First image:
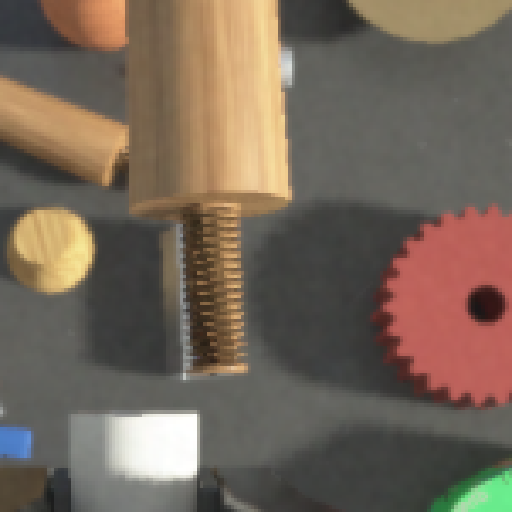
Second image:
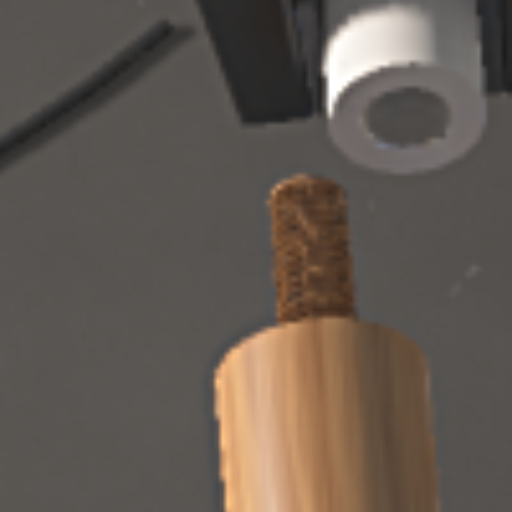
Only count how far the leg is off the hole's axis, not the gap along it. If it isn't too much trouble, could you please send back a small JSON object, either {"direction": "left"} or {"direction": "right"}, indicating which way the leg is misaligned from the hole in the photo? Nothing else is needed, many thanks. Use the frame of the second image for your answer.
{"direction": "left"}

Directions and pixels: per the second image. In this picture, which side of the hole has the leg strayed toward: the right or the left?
It has strayed toward the left.

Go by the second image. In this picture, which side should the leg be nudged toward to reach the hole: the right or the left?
It should be nudged toward the right.

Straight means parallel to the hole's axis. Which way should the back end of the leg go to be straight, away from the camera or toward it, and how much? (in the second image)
Toward the camera, 2 degrees.

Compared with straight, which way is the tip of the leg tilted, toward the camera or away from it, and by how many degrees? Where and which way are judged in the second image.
Toward the camera, 2°

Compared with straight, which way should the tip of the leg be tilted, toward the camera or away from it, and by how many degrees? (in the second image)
Away from the camera, 2°

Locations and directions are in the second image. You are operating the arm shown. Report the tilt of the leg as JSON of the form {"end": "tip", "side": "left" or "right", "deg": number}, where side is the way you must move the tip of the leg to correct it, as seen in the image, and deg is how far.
{"end": "tip", "side": "right", "deg": 2}

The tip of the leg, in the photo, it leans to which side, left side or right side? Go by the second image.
left

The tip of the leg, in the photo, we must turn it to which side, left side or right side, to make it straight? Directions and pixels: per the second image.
right

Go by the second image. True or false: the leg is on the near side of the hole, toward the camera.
False

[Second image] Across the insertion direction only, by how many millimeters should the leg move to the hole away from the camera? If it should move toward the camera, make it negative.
-4.9 mm

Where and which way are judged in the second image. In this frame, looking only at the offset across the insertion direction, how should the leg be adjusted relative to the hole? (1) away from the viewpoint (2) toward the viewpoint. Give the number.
2
